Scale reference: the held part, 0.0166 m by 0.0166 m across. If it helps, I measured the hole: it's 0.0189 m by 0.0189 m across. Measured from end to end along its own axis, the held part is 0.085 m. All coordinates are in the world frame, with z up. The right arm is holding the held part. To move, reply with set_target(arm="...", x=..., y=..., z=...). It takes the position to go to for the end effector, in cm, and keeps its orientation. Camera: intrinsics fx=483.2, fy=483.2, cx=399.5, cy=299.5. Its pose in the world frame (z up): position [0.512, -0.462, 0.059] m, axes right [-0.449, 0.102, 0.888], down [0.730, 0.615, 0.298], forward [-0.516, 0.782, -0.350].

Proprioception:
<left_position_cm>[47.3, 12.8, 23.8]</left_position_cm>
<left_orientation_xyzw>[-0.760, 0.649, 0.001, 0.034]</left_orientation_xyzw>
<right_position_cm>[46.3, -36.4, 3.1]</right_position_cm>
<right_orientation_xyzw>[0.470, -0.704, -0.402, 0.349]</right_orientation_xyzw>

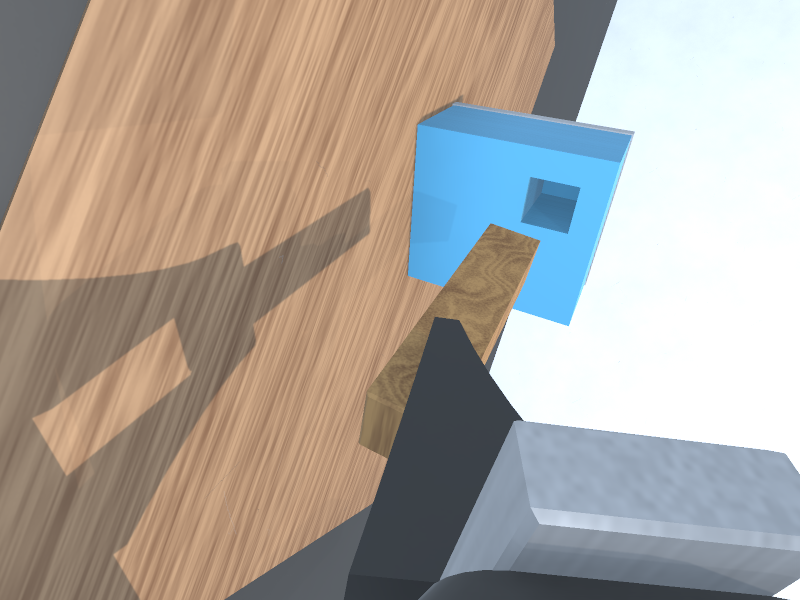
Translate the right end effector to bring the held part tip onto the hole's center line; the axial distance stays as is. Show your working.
Now at [46.3, -36.4, 3.1]
Move by [-0.1, -0.3, 0.4]
x: 46.3 - 0.1 = 46.2
y: -36.4 - 0.3 = -36.7
z: 3.1 + 0.4 = 3.5
Answer: set_target(arm="right", x=46.2, y=-36.7, z=3.5)
